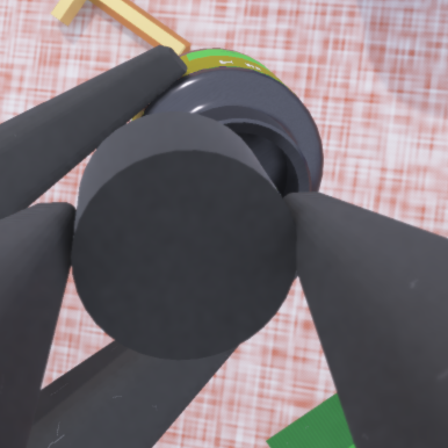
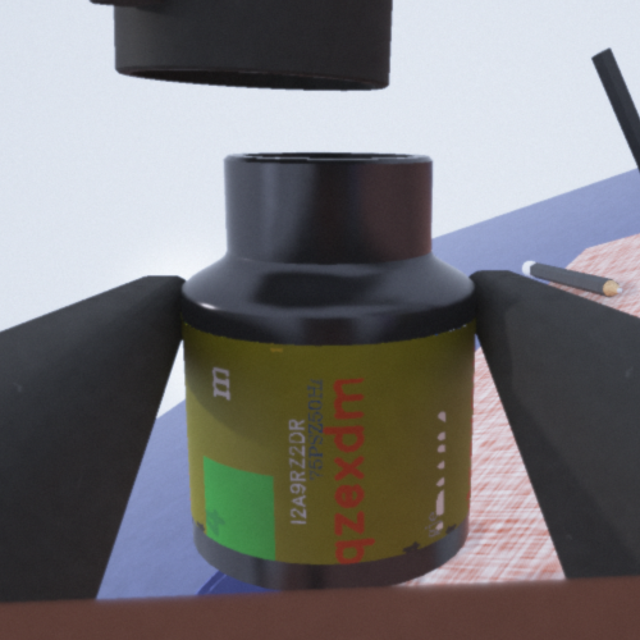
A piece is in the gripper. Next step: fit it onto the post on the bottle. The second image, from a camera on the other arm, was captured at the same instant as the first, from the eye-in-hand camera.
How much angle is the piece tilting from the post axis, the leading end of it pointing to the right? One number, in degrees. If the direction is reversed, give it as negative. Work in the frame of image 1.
-2

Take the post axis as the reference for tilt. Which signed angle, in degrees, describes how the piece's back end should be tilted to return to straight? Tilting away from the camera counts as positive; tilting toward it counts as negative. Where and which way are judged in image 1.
-2°

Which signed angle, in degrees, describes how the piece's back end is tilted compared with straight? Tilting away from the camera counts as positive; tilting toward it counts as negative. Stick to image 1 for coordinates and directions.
+2°

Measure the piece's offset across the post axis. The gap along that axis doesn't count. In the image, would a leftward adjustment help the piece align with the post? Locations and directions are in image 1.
No

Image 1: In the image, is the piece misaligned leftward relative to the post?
Yes

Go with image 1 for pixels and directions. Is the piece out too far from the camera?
No

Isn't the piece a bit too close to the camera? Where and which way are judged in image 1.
Yes
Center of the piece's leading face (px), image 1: [173, 204]
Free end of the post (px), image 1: [237, 193]
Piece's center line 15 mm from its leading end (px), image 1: [181, 237]
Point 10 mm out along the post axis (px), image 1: [244, 211]
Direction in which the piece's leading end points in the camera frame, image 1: [-0.12, -0.36, 0.93]
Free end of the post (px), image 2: [329, 155]
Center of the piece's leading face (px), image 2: [255, 81]
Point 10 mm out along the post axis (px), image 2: [328, 74]
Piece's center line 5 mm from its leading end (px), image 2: [256, 36]
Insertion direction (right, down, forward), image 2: [-0.01, 0.97, 0.23]
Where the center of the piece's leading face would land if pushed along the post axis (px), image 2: [257, 157]
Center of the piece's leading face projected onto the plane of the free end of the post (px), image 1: [171, 188]
